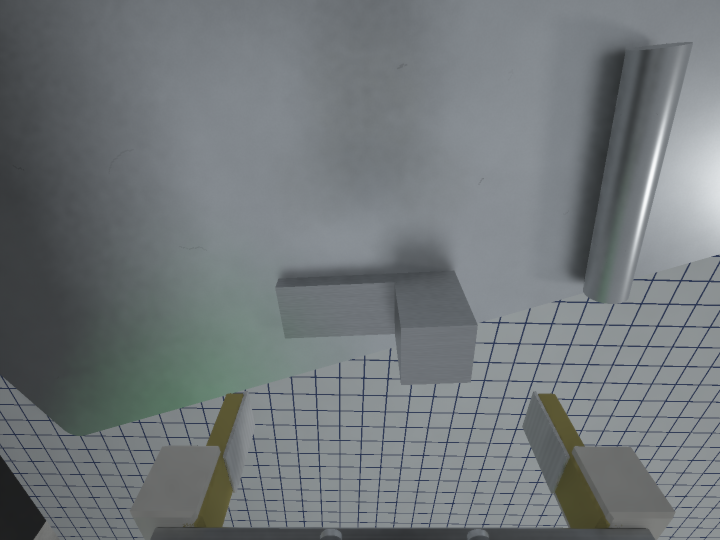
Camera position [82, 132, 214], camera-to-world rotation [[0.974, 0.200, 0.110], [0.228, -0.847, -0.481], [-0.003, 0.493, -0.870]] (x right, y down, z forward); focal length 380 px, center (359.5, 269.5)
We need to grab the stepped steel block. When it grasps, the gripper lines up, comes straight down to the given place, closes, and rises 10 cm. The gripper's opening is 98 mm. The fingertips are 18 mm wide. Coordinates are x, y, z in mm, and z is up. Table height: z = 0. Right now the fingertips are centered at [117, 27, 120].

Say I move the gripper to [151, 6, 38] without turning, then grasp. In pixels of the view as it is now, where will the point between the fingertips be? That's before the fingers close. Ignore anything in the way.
[427, 327]

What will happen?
It's held firmly, and lifts cleanly.

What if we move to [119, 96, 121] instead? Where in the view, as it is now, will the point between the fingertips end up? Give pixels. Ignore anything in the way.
[465, 239]

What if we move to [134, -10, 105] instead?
[402, 443]
